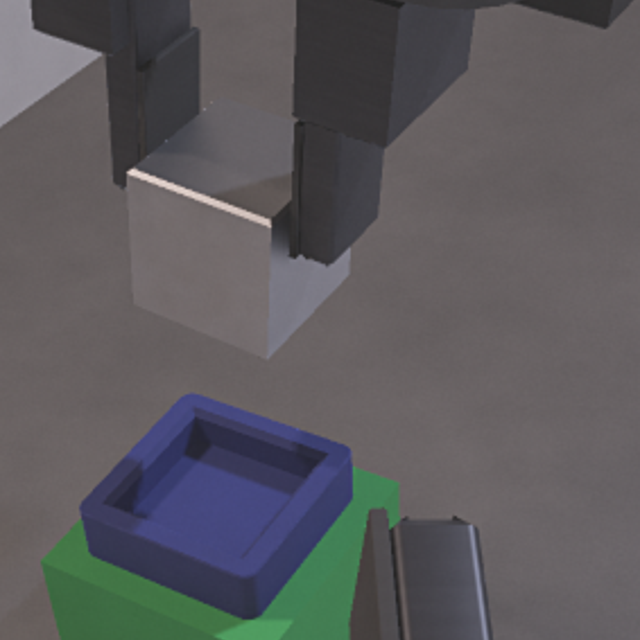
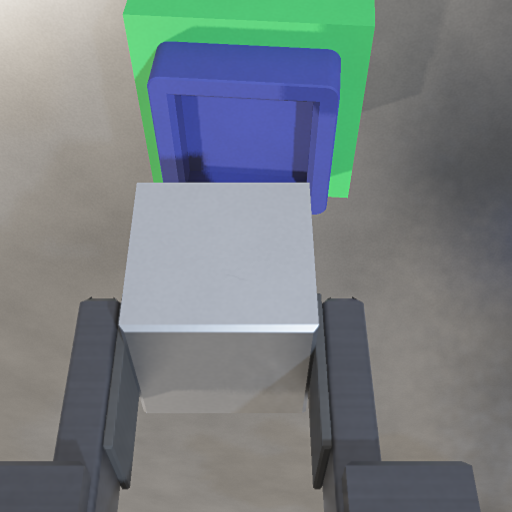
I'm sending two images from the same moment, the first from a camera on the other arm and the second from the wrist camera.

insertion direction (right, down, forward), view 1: [0.10, 0.71, 0.70]
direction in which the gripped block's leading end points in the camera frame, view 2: [0.00, -0.82, 0.57]
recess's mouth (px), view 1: [216, 478]
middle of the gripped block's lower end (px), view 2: [225, 234]
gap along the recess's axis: 37.4 mm
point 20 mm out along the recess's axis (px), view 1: [206, 405]
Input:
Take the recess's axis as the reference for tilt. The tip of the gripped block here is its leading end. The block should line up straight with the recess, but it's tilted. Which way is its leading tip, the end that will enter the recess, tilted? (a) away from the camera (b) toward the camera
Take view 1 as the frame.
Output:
a
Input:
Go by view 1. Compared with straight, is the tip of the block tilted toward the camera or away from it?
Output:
The tip is tilted 2.2° away from the camera.
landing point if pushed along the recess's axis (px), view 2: [244, 104]
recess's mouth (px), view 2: [244, 153]
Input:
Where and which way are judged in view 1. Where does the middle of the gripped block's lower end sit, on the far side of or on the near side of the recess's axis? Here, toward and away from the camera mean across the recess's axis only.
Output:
far side
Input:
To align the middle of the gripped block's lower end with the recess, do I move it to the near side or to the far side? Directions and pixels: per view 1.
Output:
near side
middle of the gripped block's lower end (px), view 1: [242, 292]
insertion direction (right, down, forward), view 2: [0.09, -0.83, 0.55]
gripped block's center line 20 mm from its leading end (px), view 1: [243, 207]
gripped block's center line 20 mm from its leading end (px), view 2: [223, 320]
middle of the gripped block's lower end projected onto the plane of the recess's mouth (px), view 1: [255, 435]
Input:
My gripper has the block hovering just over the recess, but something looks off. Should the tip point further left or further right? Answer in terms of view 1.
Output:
Further right.
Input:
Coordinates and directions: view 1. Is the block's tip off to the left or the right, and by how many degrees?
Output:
The left, 5.0°
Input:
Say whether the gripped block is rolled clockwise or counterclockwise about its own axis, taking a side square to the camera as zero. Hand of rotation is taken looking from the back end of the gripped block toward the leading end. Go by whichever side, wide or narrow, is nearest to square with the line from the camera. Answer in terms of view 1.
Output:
clockwise
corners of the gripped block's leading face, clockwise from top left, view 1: [139, 306], [220, 232], [343, 279], [265, 359]
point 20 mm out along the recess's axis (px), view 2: [235, 216]
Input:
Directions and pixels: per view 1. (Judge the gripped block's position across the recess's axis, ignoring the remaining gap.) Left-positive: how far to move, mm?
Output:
9.3 mm
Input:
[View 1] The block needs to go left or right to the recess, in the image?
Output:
Left
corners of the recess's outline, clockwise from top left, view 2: [173, 98], [313, 106], [305, 200], [185, 193]
